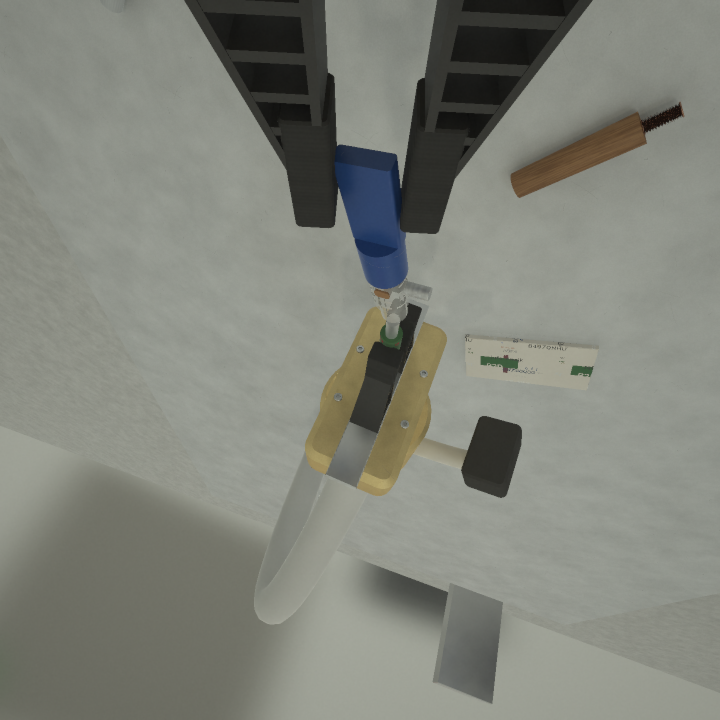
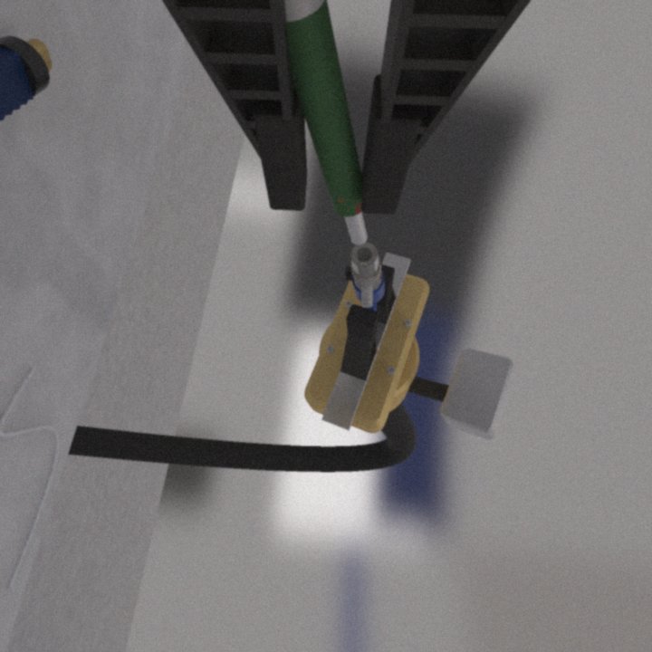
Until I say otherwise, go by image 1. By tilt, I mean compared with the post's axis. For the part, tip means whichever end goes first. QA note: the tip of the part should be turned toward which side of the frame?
Left

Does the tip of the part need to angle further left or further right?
Further left

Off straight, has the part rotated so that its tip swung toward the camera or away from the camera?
Toward the camera
